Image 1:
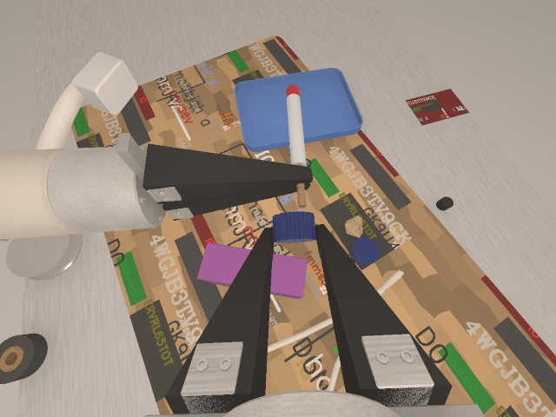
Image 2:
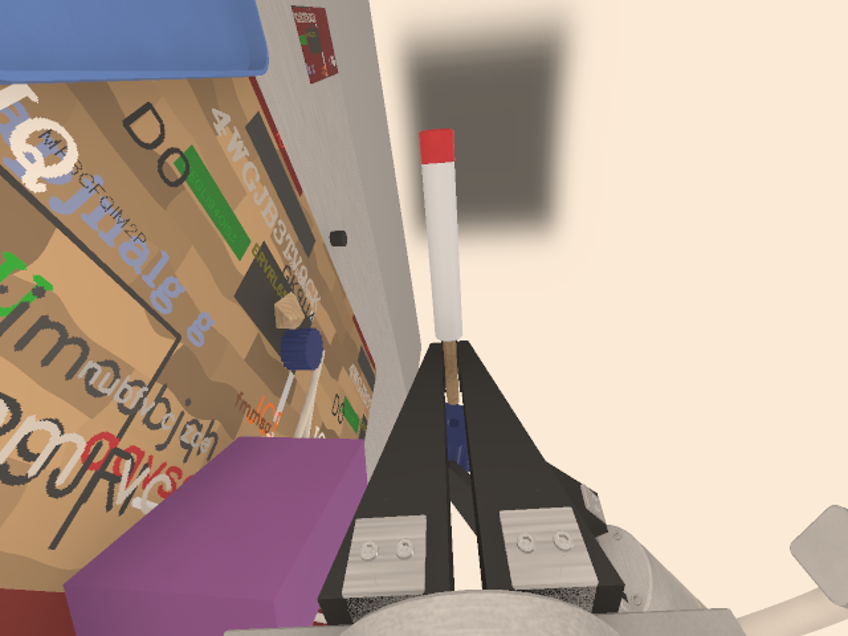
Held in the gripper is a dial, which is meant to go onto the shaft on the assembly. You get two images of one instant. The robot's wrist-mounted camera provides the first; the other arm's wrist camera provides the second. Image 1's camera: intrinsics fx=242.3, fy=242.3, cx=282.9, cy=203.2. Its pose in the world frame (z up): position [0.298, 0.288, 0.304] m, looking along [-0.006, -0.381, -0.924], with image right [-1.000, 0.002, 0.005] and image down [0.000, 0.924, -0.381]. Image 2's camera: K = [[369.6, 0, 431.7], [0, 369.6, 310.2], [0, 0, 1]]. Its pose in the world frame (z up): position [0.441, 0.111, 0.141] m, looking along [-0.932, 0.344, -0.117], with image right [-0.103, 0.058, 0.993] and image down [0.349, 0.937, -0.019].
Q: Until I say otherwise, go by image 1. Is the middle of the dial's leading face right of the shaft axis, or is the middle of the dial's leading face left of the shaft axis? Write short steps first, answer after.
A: Leading end at x=293, y=215, shaft at x=302, y=206
Gap along the axis ≈ 7.5 mm
Pushed straight on, it lands at x=292, y=206
Its miss has a component of 9.7 px left
Scale that way ≈ 1.29 px/mm
Offset = 9.7 / 1.29 = 7.5 mm
Answer: left

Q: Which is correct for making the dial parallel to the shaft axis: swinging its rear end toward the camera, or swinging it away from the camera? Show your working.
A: If it were straight, the dial would be seen about 70° from end-on
It's seen about 79° from end-on
Its rear end leans 79 - 70 = 9° away from the camera, so its leading end points toward the camera
Answer: toward
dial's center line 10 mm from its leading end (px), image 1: x=294, y=228
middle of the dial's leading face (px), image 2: x=453, y=422
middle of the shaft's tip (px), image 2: x=453, y=400
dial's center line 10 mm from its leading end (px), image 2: x=451, y=438
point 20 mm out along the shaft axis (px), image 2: x=455, y=432
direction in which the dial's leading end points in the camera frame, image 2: [0.08, -0.91, -0.41]
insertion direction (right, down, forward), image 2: [-0.07, -0.92, -0.38]
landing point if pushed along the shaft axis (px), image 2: x=452, y=410

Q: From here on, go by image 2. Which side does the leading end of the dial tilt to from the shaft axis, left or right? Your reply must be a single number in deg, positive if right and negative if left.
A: 9

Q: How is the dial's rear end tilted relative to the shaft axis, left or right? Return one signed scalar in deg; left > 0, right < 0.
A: 9
